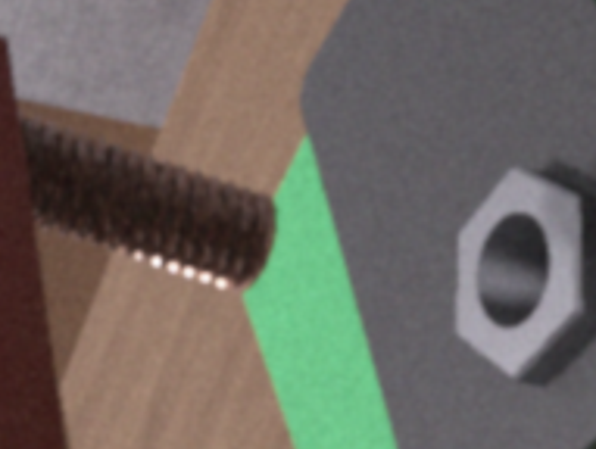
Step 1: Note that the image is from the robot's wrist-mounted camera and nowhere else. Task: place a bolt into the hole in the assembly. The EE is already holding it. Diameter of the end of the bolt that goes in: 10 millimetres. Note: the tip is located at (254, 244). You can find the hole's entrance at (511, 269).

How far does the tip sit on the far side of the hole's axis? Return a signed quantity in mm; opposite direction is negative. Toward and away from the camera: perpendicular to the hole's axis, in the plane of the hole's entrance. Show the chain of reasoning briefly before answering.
Tip at (254, 244), hole at (511, 269)
Gap along the axis ≈ 22.3 mm
Pushed straight in, it lands at (473, 288)
Its miss has a component of 34.6 px farther from the camera
Scale that way ≈ 6.4 px/mm
Offset = 34.6 / 6.4 = 5.4 mm
Answer: 5.4
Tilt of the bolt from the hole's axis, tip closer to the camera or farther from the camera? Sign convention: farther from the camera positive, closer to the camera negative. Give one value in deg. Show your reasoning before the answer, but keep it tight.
Tip at (254, 244)
20 mm back along its center line: (54, 177)
If it were straight, that would be at (49, 203)
The difference has a component of 2.1 px farther from the camera
At about 2.84 px/mm, that's 2.1 / 2.84 = 0.7 mm
Its rear end leans asin(0.7 / 20) = 2° that way, so its tip points closer to the camera
Answer: -2
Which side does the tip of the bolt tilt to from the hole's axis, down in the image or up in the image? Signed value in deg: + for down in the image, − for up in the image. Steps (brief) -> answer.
Tip at (254, 244)
20 mm back along its center line: (54, 177)
If it were straight, that would be at (49, 203)
The difference has a component of 25.9 px up in the image
At about 10.91 px/mm, that's 25.9 / 10.91 = 2.4 mm
Its rear end leans asin(2.4 / 20) = 7° that way, so its tip points down in the image
Answer: 7
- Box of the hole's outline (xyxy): [476, 211, 550, 328]
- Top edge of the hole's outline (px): (521, 211)
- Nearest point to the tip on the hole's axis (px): (284, 223)
